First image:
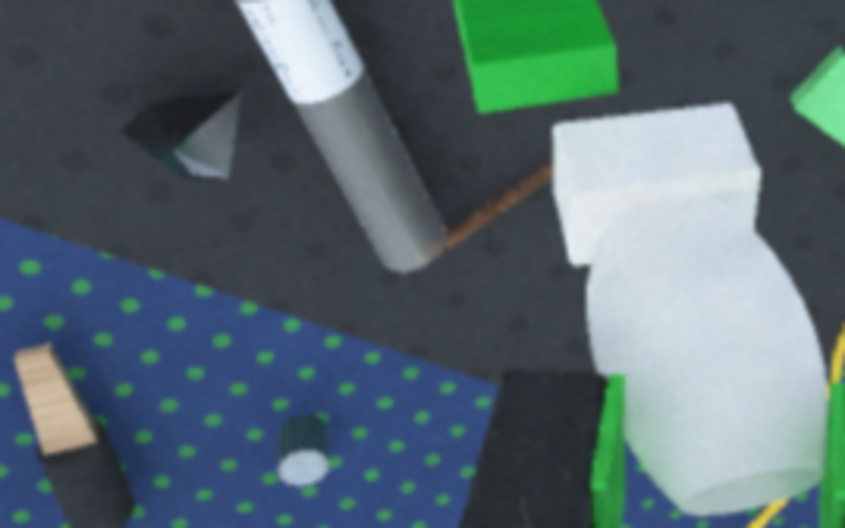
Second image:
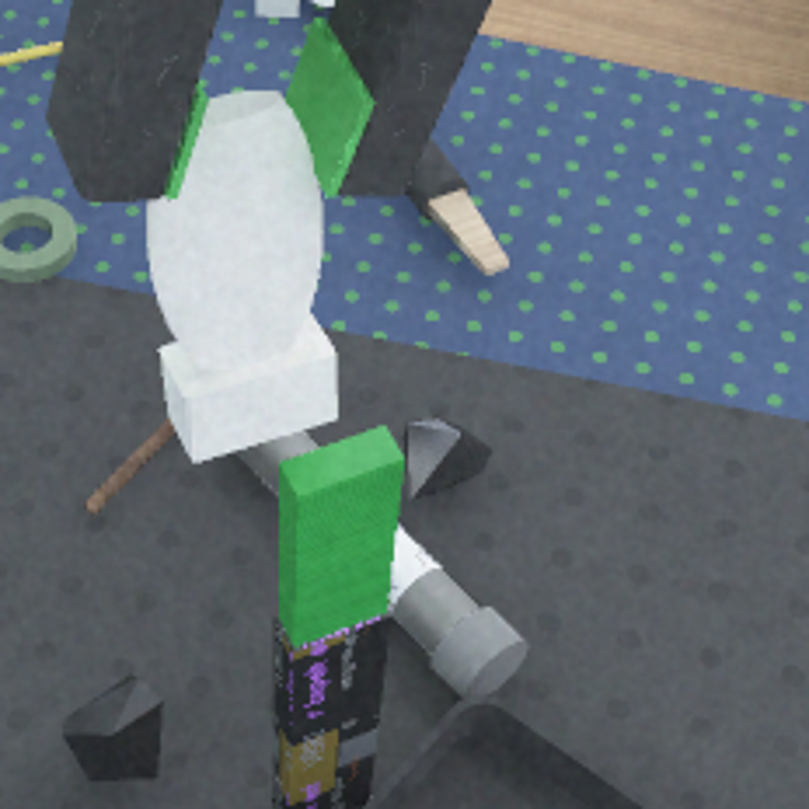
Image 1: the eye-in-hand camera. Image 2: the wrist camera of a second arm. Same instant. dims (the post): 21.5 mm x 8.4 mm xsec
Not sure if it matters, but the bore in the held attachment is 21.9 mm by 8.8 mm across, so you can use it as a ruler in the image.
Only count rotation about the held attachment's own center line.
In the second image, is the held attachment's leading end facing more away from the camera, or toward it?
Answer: Away
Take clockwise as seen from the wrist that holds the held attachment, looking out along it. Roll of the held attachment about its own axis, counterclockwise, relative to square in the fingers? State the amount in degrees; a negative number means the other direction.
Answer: -3
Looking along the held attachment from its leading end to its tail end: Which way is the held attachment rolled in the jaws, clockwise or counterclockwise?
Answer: Counterclockwise
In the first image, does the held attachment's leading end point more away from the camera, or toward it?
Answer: Away
